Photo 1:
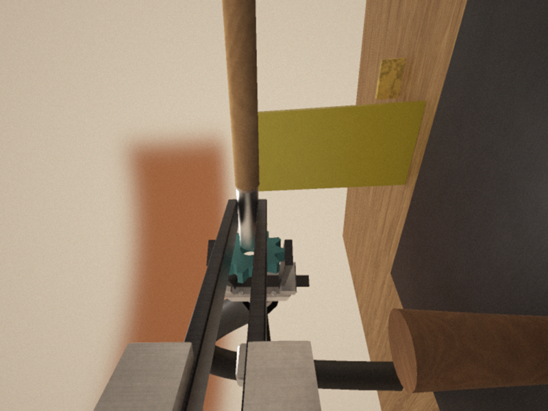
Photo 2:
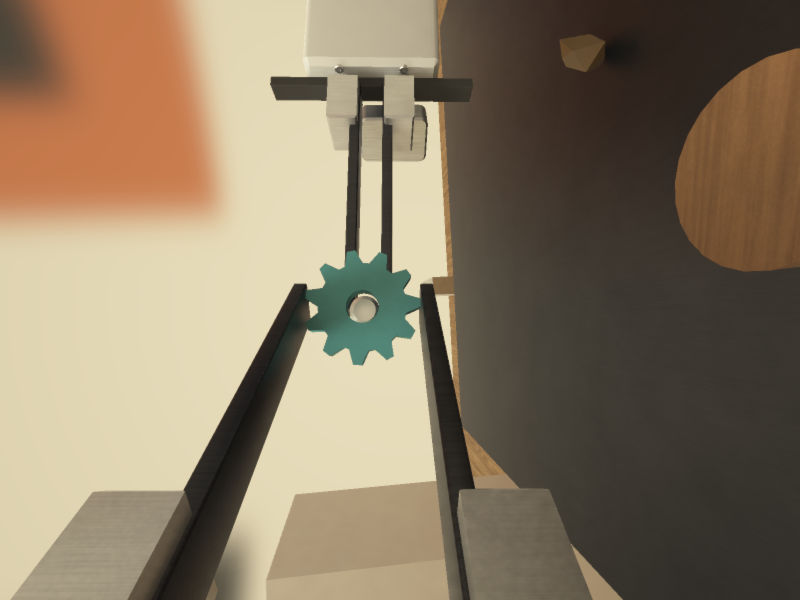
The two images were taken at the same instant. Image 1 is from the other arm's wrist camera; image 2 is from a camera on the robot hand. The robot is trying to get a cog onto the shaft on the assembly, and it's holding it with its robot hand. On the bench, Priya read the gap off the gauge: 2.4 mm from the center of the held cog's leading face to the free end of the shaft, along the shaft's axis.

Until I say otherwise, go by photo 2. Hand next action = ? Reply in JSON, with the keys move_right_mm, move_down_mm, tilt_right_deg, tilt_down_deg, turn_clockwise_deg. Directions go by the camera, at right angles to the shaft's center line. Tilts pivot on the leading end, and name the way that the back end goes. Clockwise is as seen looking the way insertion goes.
{"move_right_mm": 0.1, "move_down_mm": 0.0, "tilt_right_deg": 0, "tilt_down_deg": 0, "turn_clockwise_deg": 0}
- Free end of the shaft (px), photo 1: (250, 245)
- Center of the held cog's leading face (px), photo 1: (250, 248)
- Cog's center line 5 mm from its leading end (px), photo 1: (250, 254)
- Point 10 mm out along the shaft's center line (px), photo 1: (250, 257)
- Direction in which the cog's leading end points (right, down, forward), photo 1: [0.01, -0.86, -0.51]
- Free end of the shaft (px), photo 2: (364, 310)
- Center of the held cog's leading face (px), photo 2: (363, 309)
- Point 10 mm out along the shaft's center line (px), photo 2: (362, 306)
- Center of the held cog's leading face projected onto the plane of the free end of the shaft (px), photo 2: (364, 310)
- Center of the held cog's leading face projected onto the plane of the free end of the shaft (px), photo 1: (249, 245)
